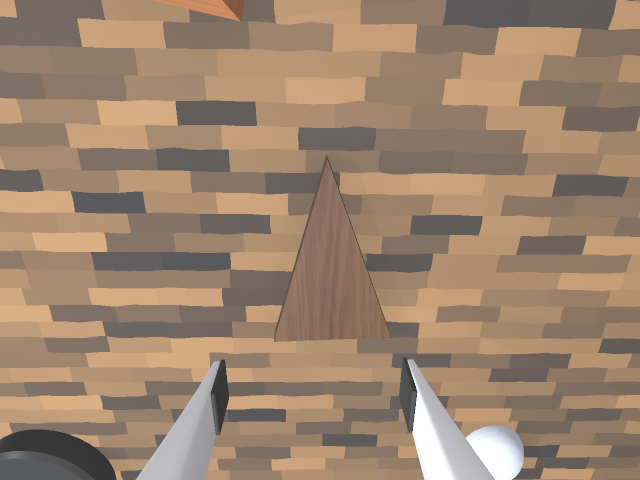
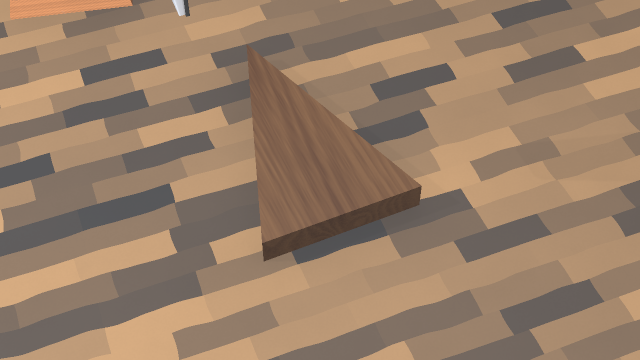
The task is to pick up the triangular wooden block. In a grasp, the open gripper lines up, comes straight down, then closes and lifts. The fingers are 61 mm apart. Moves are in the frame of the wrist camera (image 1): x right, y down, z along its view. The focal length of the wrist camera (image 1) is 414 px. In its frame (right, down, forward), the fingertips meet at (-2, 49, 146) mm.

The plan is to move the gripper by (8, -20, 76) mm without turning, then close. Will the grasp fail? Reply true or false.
true

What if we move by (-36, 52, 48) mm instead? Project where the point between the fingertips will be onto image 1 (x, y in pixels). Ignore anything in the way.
(238, 455)

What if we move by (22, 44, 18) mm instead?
(371, 473)

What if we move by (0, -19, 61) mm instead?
(315, 299)

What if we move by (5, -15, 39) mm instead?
(326, 314)

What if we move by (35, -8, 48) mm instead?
(390, 327)

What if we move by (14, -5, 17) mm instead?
(350, 351)

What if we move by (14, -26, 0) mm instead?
(352, 303)
